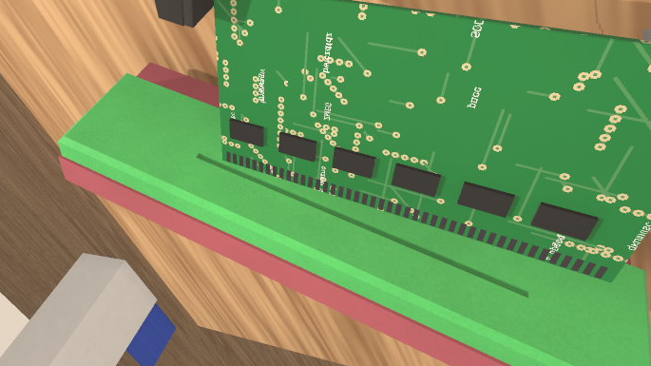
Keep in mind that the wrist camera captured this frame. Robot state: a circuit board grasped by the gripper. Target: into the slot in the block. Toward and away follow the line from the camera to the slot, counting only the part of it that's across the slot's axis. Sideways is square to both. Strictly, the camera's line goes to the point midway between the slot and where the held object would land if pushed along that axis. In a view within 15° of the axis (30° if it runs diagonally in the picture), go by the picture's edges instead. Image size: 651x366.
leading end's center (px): [385, 210]
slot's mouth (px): [345, 217]
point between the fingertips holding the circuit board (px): [416, 68]
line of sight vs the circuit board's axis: 46.2°
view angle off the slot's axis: 36.9°
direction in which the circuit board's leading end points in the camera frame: [0.07, 0.79, 0.61]
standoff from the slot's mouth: 10.7 mm
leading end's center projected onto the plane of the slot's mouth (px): [373, 233]
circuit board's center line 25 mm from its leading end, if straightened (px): [420, 142]
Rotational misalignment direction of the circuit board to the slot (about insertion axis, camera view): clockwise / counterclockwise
clockwise
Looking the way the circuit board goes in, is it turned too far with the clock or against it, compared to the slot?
With it
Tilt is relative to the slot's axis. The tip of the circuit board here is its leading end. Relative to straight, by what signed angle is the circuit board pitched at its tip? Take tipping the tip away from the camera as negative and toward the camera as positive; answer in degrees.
+6.5°
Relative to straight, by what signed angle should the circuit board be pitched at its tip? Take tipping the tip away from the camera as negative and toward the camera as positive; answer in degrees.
-6.5°
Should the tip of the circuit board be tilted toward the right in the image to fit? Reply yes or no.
no
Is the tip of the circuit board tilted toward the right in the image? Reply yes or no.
yes
